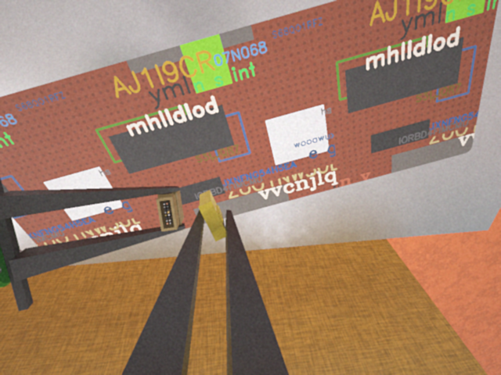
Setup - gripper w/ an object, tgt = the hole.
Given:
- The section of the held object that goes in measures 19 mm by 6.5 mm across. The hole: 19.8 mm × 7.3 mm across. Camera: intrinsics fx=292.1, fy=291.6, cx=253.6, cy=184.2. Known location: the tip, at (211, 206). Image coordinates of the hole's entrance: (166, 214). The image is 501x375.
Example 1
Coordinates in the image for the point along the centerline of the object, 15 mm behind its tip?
(212, 213)

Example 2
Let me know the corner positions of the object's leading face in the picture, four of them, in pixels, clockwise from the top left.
(199, 194), (209, 189), (223, 217), (213, 221)

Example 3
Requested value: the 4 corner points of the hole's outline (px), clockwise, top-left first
(159, 201), (169, 199), (174, 227), (163, 228)

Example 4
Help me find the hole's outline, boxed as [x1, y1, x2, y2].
[159, 199, 174, 228]

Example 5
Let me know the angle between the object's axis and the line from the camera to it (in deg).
16 degrees

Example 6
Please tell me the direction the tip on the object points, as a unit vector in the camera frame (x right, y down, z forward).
[-0.18, -0.20, 0.96]

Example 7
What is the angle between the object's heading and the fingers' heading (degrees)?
11 degrees

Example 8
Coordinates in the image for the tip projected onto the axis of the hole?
(159, 226)

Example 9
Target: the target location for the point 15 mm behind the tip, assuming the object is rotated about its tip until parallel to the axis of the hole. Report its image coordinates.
(211, 212)

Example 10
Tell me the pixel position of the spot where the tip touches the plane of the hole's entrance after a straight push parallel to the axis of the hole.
(212, 196)

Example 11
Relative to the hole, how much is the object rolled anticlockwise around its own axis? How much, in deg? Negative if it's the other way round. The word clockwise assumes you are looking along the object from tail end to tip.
17

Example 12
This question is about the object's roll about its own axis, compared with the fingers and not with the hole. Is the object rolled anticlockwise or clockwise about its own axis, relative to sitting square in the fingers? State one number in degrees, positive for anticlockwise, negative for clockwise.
27

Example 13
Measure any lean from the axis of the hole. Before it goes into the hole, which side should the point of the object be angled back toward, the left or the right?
It should be angled back toward the right.

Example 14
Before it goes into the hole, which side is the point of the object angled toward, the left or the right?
It's angled toward the left.

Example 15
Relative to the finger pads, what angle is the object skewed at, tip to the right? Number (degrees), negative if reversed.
-4

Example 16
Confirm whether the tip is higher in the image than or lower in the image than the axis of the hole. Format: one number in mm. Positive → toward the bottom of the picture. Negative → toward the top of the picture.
-12

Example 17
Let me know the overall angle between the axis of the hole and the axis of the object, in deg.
3 degrees
